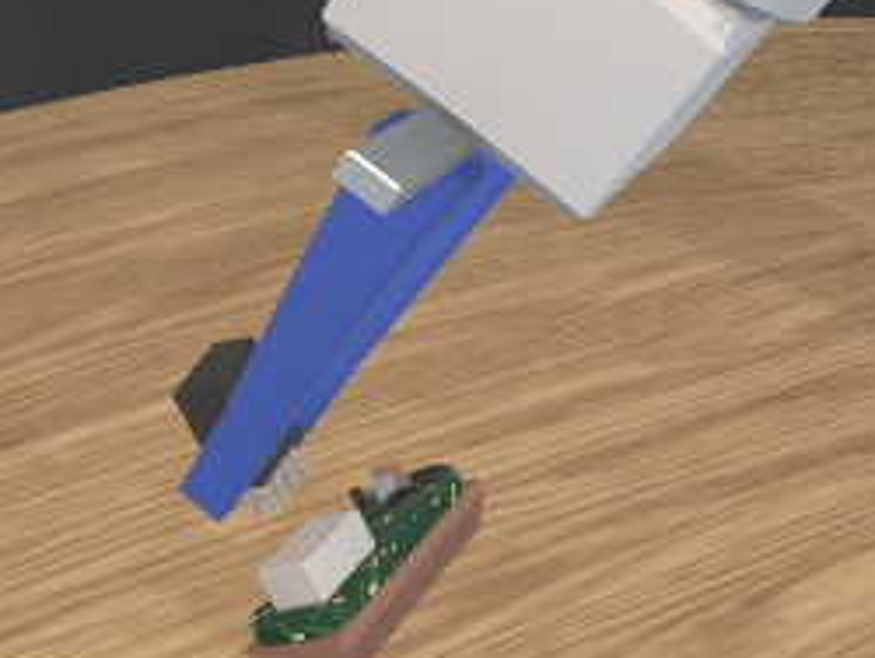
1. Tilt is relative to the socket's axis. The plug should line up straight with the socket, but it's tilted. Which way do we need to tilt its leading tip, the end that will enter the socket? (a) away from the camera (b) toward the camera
b

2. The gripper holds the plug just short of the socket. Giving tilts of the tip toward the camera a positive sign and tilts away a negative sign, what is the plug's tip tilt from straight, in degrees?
-12°
